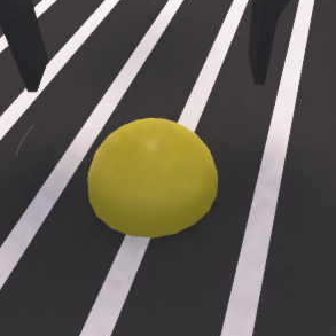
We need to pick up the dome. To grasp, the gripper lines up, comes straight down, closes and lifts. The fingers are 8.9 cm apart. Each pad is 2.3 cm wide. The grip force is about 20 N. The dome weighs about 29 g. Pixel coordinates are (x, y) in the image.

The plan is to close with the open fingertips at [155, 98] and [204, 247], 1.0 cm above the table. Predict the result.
It's held firmly, and lifts cleanly.
